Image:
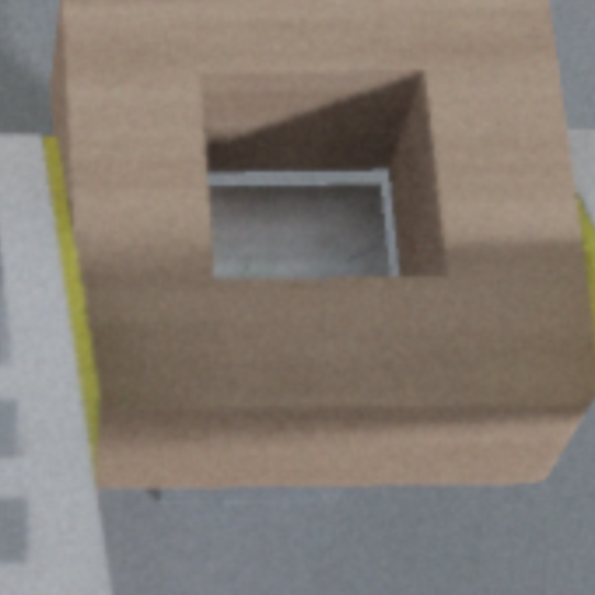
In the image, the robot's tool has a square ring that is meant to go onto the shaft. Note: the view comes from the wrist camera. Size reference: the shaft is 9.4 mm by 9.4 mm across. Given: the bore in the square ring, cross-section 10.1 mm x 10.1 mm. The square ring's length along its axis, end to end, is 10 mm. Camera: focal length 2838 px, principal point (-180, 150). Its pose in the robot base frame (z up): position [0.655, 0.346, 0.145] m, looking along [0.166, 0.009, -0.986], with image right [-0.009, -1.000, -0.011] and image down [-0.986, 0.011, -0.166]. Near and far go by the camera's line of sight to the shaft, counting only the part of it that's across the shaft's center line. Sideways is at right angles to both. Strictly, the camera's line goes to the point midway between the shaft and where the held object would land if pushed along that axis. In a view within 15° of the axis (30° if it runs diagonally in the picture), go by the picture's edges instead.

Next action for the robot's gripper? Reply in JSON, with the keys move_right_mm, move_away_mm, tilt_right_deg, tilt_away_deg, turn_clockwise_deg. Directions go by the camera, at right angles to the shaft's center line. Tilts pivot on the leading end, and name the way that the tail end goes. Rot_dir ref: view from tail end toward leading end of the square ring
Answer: {"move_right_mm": 0.1, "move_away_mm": -0.2, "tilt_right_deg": 0, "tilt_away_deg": 0, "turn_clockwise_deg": 0}
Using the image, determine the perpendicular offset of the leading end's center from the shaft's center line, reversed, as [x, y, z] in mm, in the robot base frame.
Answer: [-0.2, 0.0, 0.1]
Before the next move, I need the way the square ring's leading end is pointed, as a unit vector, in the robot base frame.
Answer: [-0.29, -0.01, -0.96]
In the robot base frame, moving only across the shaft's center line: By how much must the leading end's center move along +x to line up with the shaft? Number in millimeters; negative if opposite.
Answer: -0.2
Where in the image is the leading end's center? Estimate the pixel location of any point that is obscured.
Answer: (291, 267)
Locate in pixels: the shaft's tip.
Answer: (291, 274)
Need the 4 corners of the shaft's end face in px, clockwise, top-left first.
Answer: (185, 186), (381, 184), (399, 365), (198, 367)
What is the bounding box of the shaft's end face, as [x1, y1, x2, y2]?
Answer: [185, 184, 399, 367]
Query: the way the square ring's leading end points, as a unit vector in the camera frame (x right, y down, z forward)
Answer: [0.02, 0.44, 0.90]
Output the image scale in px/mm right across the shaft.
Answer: 21.3
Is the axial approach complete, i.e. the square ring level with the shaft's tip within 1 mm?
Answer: yes
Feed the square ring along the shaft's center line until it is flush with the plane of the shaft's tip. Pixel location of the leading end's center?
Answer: (290, 269)
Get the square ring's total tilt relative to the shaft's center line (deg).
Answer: 0°
